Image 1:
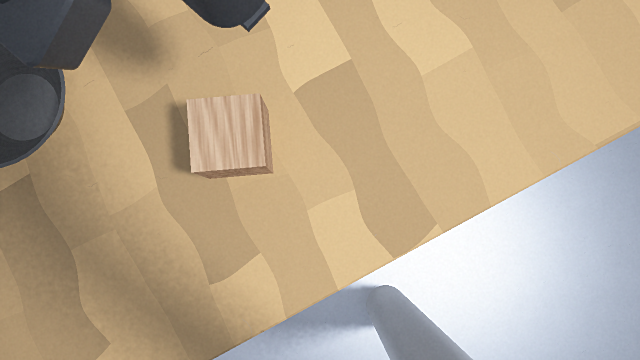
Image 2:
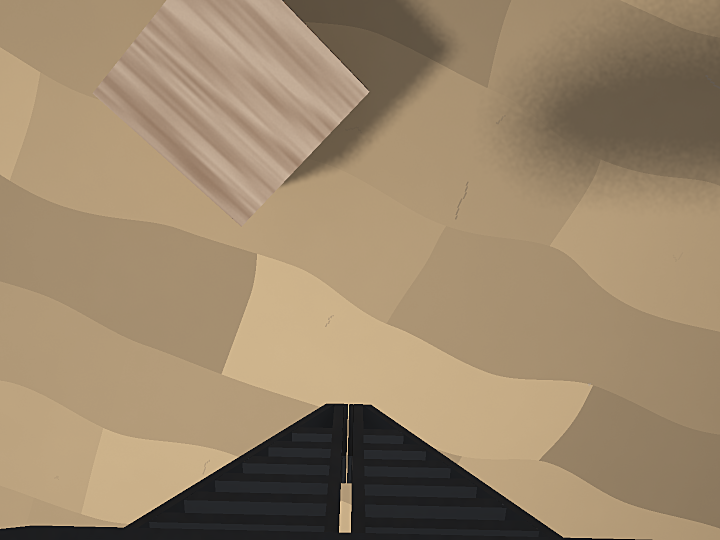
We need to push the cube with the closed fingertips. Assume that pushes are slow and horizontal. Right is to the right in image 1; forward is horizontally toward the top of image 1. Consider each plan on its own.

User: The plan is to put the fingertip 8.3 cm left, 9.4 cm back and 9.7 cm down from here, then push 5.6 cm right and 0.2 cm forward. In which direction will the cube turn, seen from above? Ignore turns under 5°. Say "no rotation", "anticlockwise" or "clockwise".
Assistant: anticlockwise

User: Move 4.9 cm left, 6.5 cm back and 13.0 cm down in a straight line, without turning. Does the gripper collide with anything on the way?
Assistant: Yes.

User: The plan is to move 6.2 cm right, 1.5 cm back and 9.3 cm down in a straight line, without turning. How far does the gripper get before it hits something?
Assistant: All the way
